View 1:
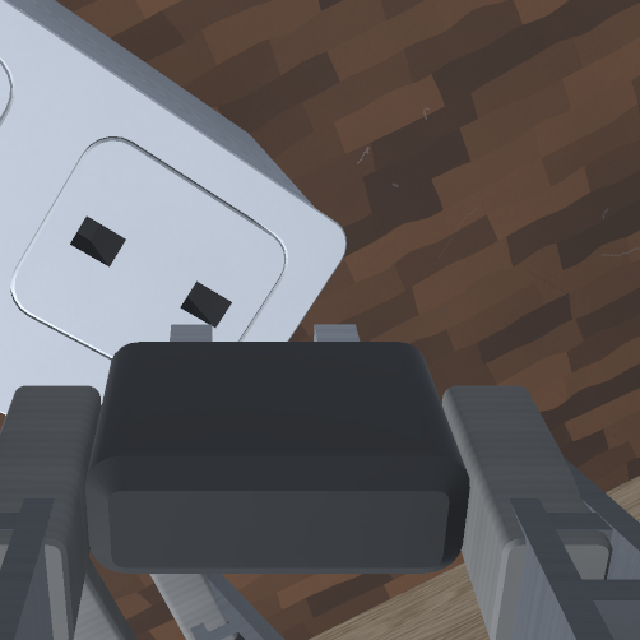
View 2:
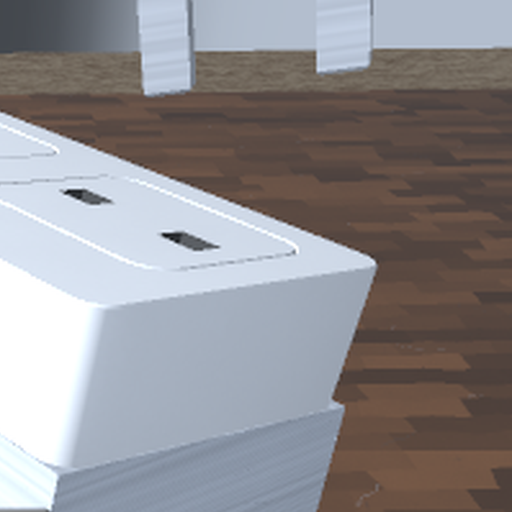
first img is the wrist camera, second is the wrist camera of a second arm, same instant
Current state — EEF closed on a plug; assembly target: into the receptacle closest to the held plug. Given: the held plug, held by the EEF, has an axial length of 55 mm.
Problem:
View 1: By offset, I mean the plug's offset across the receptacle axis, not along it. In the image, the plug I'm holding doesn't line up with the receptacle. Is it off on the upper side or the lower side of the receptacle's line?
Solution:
lower
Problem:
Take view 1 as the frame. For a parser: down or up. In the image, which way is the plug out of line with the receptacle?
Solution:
down
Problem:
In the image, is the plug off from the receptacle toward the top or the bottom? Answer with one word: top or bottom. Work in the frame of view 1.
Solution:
bottom
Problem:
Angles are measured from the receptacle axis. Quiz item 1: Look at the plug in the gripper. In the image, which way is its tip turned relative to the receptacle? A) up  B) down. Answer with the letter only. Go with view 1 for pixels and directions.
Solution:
A
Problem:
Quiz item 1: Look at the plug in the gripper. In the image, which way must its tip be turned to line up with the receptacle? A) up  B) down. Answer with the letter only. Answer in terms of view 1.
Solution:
B
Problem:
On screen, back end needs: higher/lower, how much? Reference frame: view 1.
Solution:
Higher, 4°
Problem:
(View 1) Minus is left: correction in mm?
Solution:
-12.1 mm
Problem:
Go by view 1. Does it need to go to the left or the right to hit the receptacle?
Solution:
left
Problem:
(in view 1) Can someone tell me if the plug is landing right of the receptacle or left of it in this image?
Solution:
It's landing right of it.
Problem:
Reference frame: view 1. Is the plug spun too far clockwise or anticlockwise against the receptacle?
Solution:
anticlockwise
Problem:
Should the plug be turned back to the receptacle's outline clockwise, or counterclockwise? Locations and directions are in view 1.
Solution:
clockwise
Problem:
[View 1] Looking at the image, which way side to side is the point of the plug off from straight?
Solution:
Right
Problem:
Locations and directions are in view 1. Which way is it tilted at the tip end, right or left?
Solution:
right
